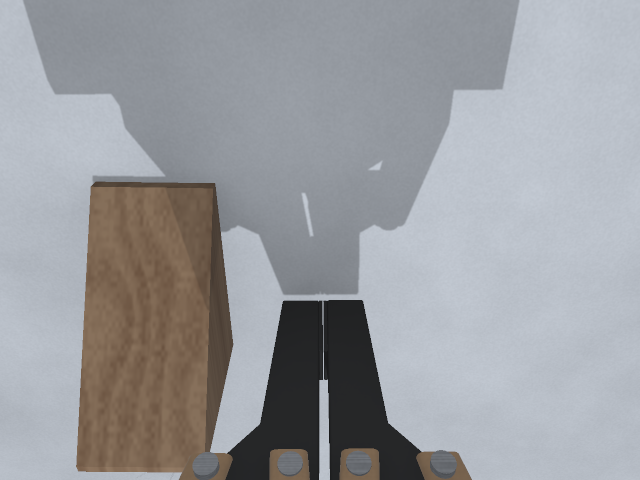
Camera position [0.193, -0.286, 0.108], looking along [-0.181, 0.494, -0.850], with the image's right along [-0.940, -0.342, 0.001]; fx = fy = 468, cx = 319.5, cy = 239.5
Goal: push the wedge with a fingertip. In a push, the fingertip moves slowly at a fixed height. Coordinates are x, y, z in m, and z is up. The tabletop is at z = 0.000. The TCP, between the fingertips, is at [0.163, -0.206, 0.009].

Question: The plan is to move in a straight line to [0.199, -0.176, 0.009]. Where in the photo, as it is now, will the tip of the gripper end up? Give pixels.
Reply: [174, 356]

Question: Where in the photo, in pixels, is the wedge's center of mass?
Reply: [161, 329]

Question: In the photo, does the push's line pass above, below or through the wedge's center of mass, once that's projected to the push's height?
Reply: Below it

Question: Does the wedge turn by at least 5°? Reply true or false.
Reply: true
